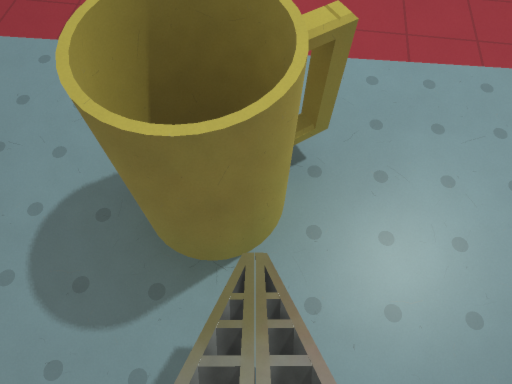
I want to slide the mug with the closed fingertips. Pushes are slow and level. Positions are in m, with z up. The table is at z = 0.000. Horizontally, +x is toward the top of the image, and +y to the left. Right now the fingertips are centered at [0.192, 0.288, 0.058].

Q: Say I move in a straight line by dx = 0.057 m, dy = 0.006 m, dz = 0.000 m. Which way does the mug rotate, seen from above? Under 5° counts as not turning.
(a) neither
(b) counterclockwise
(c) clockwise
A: b

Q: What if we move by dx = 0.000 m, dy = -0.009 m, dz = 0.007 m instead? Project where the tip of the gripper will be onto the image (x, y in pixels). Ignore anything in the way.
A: [287, 262]

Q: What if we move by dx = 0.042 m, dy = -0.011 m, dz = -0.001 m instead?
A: [285, 156]

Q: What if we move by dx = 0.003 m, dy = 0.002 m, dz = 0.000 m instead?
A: [247, 259]

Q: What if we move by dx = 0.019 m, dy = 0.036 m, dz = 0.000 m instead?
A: [145, 212]

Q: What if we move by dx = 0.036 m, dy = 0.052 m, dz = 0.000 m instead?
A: [108, 170]

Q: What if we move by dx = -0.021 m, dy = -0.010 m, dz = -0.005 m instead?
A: [290, 347]

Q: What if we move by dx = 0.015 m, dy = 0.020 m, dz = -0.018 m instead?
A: [200, 242]
